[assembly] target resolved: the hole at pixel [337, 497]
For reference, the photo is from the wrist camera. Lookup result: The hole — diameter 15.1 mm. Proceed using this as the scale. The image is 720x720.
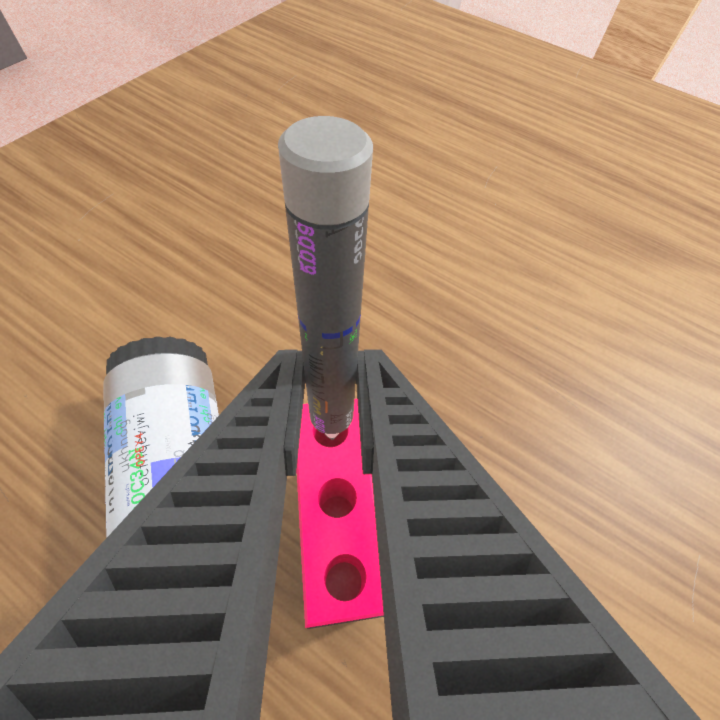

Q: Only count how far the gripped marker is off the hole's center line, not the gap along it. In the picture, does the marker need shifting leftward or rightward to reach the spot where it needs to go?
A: It needs shifting rightward.
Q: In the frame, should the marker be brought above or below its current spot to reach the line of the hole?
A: Below
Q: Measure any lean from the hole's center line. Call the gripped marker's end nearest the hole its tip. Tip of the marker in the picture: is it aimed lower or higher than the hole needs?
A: lower
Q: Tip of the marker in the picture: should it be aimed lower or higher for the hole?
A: higher
